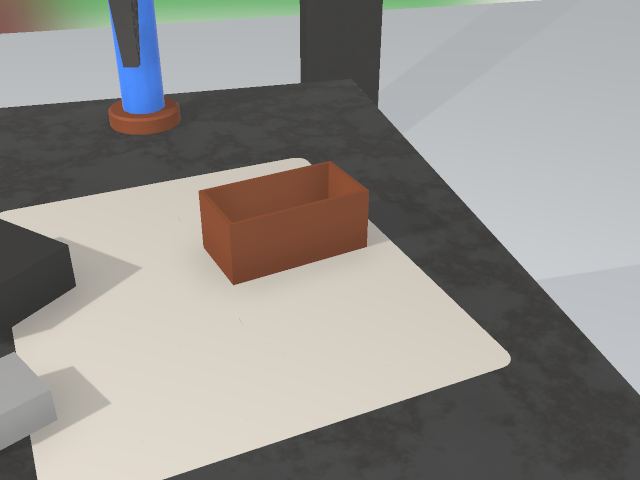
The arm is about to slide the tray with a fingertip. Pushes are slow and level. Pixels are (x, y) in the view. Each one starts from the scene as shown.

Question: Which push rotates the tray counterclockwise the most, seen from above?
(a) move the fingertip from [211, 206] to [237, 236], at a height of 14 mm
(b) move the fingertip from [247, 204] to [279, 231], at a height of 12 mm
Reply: (a)
